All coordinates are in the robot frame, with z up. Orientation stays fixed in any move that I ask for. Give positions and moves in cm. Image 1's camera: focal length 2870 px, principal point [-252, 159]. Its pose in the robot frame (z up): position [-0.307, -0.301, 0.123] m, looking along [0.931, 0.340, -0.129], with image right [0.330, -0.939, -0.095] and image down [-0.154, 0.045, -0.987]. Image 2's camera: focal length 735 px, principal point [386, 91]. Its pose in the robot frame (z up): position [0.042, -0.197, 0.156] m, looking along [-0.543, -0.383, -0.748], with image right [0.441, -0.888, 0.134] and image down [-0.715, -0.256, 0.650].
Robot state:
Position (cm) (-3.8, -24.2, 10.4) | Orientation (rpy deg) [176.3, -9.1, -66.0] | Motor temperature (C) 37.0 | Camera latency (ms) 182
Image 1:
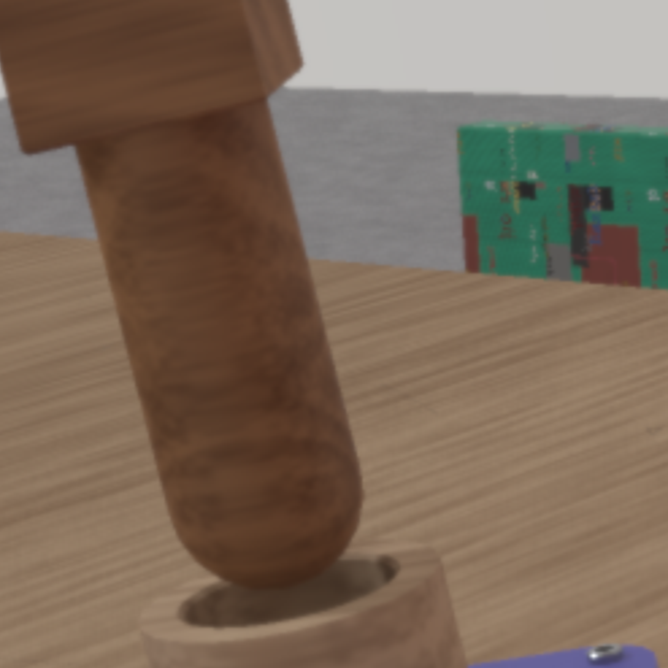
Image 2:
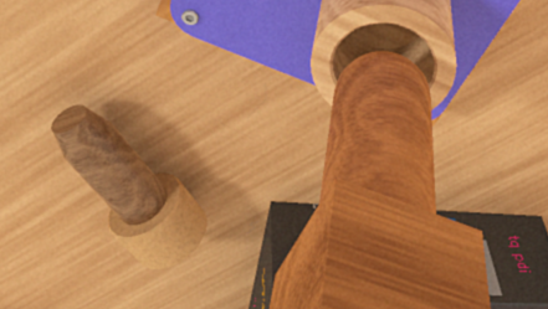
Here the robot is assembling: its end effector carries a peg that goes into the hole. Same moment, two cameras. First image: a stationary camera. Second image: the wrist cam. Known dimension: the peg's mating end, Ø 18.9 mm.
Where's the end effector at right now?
(-3.8, -24.2, 10.4)

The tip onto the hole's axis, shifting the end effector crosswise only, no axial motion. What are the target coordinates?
(-3.8, -24.2, 10.4)

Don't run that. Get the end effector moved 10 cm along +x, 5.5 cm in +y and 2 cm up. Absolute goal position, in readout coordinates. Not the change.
(6.2, -18.7, 12.4)
